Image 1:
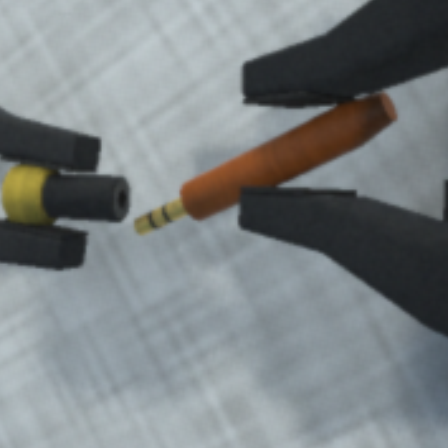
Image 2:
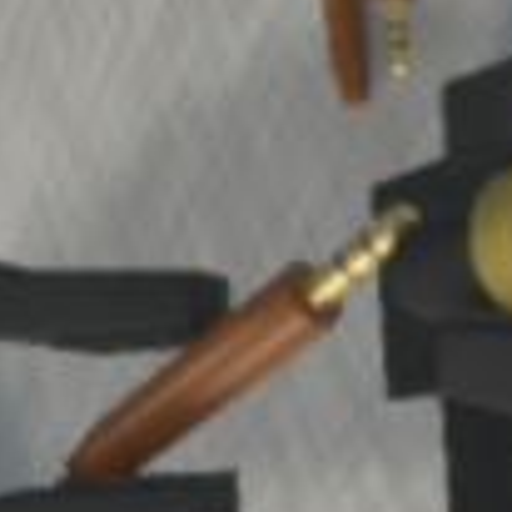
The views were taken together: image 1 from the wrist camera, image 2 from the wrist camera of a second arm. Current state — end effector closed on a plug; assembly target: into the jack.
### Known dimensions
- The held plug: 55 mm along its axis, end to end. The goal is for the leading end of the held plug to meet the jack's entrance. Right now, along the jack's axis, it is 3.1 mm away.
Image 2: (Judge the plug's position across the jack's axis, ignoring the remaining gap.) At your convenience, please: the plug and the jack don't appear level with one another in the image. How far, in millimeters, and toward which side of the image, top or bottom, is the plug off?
Toward the top, 4.8 mm

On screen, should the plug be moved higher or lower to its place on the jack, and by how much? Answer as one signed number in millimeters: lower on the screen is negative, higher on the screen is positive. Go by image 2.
-4.8 mm

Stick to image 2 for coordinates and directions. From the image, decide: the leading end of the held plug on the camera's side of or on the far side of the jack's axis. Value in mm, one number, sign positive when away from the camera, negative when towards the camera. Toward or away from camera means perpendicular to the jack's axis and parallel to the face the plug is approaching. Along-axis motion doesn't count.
2.3

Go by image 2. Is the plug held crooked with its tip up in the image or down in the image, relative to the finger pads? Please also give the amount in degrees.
23 degrees up

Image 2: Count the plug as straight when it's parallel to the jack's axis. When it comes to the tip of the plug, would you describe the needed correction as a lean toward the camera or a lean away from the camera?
Toward

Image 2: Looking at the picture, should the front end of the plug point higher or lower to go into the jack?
lower

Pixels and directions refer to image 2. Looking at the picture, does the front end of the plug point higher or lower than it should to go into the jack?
higher
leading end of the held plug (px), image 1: [138, 227]
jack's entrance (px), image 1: [122, 199]
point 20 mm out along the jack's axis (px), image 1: [222, 204]
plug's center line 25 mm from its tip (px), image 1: [242, 178]
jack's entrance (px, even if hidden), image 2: [423, 268]
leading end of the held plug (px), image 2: [410, 217]
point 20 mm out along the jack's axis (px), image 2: [312, 296]
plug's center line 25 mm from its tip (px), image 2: [243, 348]
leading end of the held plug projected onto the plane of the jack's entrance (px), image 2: [428, 211]
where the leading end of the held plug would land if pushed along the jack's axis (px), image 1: [123, 226]
